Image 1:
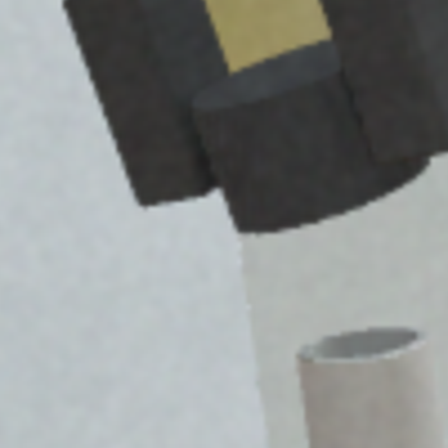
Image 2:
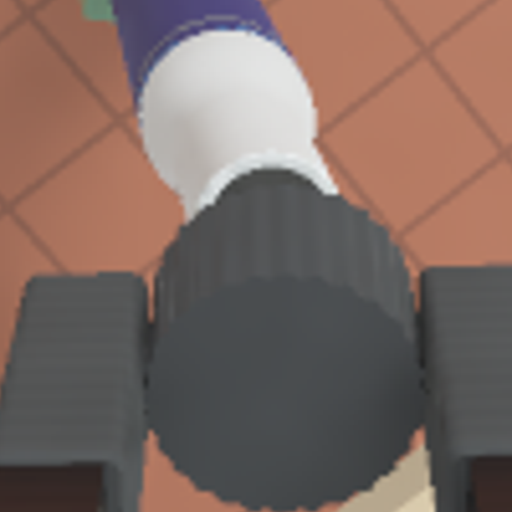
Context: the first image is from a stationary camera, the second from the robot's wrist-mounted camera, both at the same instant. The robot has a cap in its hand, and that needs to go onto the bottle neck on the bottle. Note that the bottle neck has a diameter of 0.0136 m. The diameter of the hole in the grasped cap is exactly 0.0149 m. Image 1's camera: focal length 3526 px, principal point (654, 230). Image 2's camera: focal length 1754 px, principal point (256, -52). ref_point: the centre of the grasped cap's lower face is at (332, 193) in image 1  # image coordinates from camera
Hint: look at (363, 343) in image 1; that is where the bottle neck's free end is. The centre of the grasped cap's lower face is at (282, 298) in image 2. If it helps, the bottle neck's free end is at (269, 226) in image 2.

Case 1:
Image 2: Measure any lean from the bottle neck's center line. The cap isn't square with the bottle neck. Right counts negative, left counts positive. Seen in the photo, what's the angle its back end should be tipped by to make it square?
-10°

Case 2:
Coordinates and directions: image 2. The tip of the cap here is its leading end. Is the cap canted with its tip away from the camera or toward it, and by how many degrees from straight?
Tip toward the camera, 6°

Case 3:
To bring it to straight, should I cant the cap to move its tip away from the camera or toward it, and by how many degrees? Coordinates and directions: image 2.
Tip away from the camera, 6°

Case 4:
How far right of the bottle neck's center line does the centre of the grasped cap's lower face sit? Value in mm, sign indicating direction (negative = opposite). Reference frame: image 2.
-1.1
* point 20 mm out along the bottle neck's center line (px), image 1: (336, 148)
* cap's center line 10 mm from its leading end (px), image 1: (299, 100)
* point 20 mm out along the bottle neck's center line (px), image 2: (306, 320)
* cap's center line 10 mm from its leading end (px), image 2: (284, 371)
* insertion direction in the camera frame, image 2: [-0.13, -0.21, 0.97]
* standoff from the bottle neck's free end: 15.5 mm
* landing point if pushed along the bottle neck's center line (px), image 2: (256, 228)
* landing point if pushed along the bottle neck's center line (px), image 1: (353, 343)
